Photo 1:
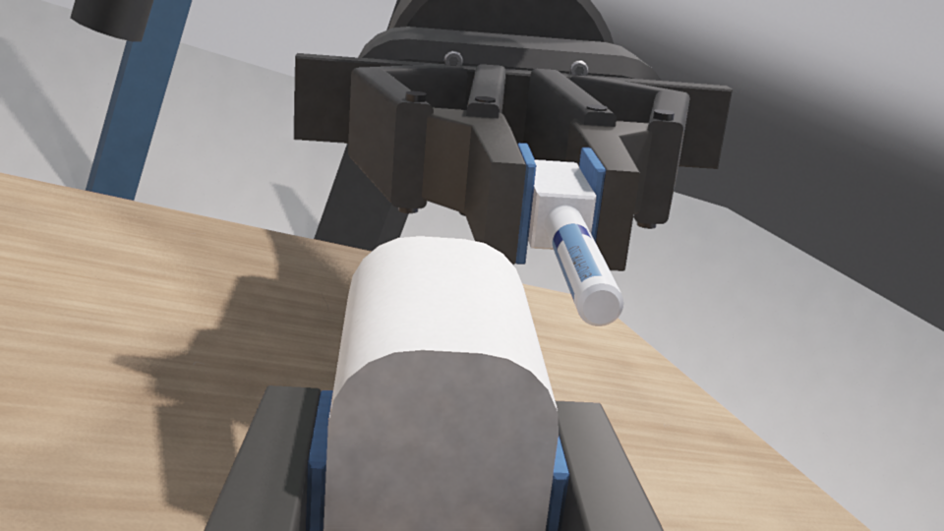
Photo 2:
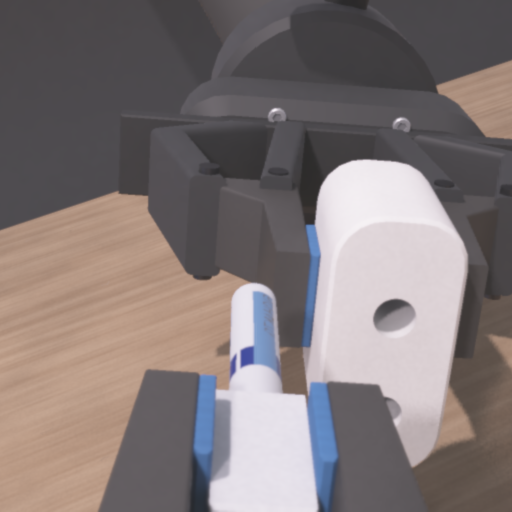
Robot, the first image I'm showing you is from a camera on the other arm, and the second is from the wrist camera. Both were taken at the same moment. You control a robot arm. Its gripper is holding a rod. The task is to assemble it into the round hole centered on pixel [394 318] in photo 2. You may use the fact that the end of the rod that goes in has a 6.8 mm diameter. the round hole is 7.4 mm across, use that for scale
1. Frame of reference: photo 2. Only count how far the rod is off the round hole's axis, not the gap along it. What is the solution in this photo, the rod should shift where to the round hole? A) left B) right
B

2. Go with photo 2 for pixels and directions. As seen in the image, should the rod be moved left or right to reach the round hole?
Right

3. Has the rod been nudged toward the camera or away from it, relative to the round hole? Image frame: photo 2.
Toward it

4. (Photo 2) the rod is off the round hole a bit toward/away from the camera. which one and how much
toward, 12.0 mm

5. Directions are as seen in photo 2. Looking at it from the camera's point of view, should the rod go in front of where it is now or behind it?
behind
